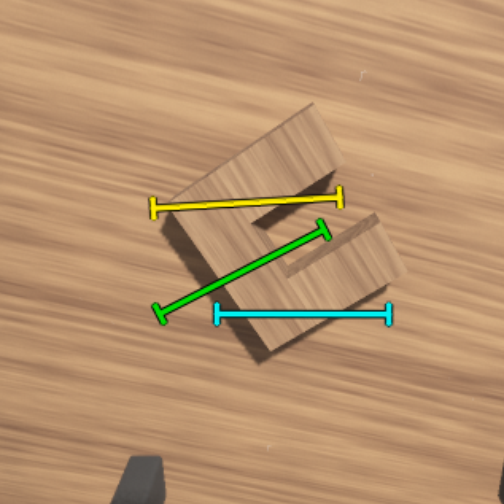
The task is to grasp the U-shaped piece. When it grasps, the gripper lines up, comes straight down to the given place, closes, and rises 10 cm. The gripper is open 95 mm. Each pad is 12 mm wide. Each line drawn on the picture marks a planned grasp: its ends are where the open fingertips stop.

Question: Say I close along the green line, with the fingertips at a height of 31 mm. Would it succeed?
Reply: No
